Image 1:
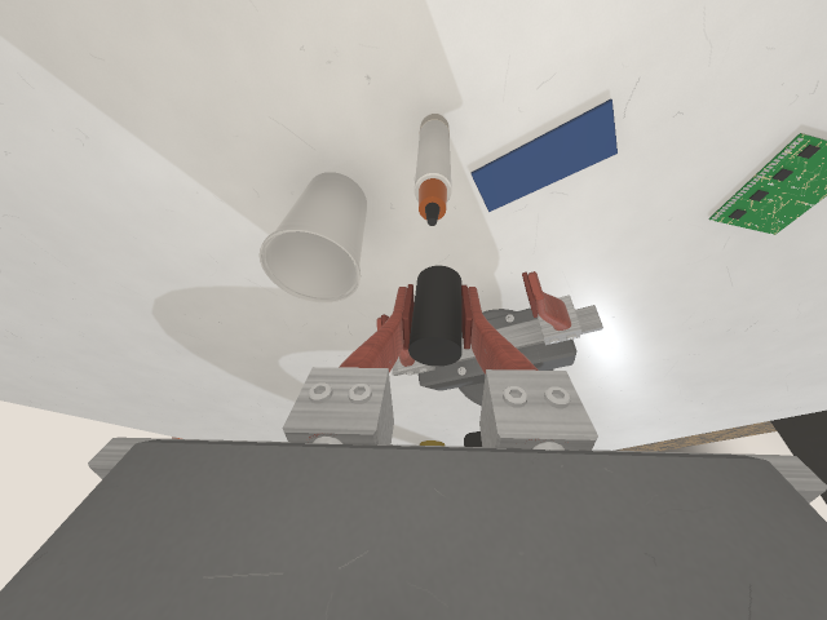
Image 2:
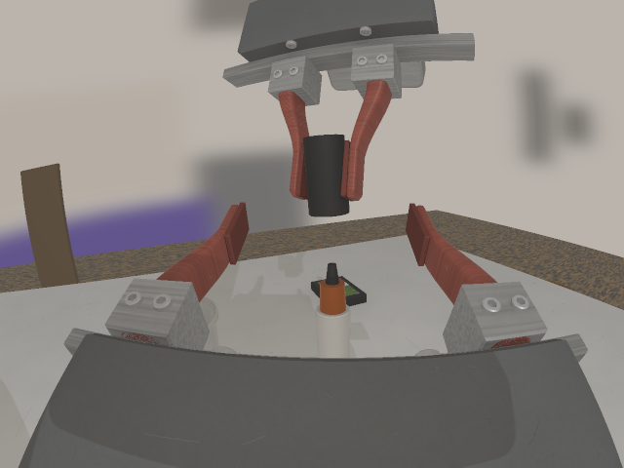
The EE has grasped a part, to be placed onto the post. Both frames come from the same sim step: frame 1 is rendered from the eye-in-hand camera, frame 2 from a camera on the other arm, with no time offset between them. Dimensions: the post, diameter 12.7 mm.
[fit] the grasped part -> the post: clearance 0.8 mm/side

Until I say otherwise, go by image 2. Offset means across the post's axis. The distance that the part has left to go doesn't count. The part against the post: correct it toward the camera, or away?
away
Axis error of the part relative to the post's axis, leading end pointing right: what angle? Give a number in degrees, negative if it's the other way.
2
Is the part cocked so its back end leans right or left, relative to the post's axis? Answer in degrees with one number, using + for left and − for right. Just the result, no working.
2
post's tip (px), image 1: [432, 222]
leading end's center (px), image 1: [439, 281]
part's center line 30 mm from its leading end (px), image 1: [435, 350]
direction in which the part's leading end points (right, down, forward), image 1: [0.08, -0.78, 0.63]
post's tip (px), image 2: [331, 264]
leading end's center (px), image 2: [329, 213]
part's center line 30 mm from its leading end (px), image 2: [323, 138]
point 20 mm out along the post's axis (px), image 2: [330, 220]
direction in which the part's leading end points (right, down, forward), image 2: [0.08, 0.97, 0.22]
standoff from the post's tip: 25 mm
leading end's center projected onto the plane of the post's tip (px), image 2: [330, 271]
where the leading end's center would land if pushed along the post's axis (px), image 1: [439, 239]
